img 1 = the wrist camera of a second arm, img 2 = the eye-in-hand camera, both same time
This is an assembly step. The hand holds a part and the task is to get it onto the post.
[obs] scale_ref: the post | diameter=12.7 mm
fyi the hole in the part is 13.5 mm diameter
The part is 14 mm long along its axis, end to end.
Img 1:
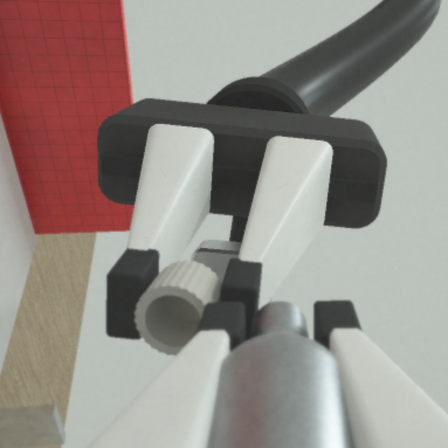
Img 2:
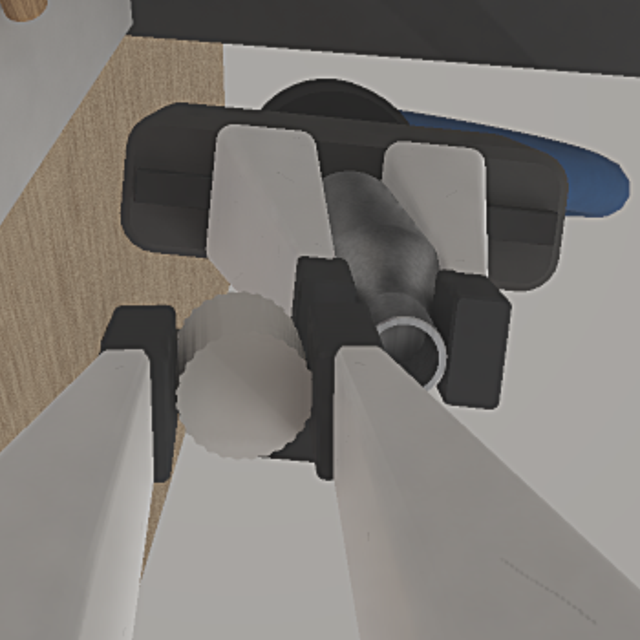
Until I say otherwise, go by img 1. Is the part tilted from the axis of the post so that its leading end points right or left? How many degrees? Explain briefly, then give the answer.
Leading end at (172, 321)
10 mm back along its center line: (185, 300)
If it were straight, that would be at (180, 304)
The difference has a component of 4.5 px right
At about 4.04 px/mm, that's 4.5 / 4.04 = 1.1 mm
Its rear end leans asin(1.1 / 10) = 6° that way, so its leading end points left
So: 6° left
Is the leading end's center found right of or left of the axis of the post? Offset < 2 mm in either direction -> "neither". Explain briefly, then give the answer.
Leading end at (172, 321), post at (279, 326)
Gap along the axis ≈ 1.6 mm
Pushed straight on, it lands at (171, 324)
Its miss has a component of 106.1 px left
Scale that way ≈ 4.37 px/mm
Offset = 106.1 / 4.37 = 24.3 mm
So: Left
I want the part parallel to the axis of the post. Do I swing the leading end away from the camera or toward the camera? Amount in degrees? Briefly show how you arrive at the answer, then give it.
Leading end at (172, 321)
10 mm back along its center line: (185, 300)
If it were straight, that would be at (180, 304)
The difference has a component of 4.4 px toward the camera
At about 3.77 px/mm, that's 4.4 / 3.77 = 1.2 mm
Its rear end leans asin(1.2 / 10) = 7° that way, so its leading end points away from the camera
So: 7° toward
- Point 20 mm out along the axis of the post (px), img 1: (279, 293)
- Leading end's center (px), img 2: (237, 350)
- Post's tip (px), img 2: (403, 358)
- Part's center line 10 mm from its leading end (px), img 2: (243, 382)
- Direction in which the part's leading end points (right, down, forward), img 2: [-0.08, -0.19, 0.98]
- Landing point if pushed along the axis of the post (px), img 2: (237, 346)
